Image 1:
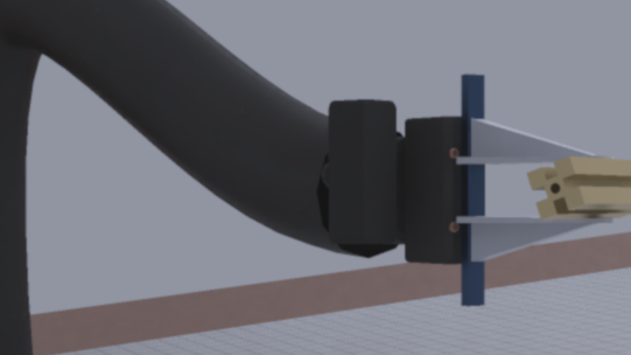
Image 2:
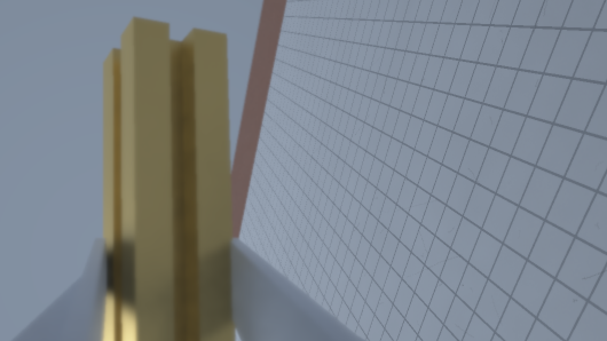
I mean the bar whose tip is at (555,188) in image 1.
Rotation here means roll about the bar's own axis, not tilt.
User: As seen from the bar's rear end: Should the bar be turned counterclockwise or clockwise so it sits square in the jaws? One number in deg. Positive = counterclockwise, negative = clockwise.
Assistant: 19

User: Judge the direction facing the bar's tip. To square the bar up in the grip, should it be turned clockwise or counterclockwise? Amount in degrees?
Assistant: 19° clockwise

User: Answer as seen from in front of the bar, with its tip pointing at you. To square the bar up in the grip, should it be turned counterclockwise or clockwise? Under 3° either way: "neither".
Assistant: Clockwise

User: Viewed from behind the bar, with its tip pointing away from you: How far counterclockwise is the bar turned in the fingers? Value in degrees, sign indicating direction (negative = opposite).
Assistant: -19

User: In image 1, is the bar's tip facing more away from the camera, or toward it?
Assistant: Toward
